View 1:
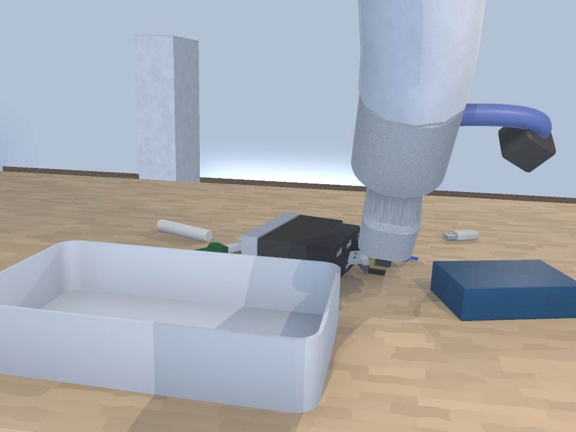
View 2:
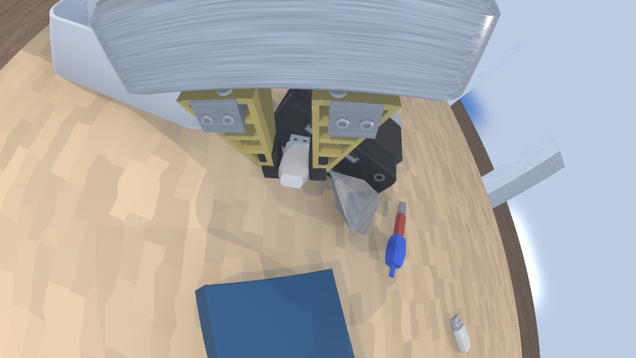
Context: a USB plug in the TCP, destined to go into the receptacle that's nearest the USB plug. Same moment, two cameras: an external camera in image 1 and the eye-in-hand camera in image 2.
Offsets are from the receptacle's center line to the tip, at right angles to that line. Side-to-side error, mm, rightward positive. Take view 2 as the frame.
-6.8 mm
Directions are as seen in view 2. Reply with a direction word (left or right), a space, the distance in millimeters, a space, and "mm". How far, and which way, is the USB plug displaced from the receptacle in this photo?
left 6.8 mm
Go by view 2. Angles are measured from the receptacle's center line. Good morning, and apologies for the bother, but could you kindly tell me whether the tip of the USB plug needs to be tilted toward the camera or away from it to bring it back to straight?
Toward
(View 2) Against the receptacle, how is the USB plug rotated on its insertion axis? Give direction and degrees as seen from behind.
Anticlockwise 26°
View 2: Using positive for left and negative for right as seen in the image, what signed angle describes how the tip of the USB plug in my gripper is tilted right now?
5°
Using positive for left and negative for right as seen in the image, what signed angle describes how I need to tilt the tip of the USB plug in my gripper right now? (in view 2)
-5°
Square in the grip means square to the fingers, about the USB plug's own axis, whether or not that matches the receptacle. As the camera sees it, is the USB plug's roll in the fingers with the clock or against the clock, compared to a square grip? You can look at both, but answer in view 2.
with the clock
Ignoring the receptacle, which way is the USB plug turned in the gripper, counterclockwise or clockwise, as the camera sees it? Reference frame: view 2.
It's turned clockwise in the gripper.
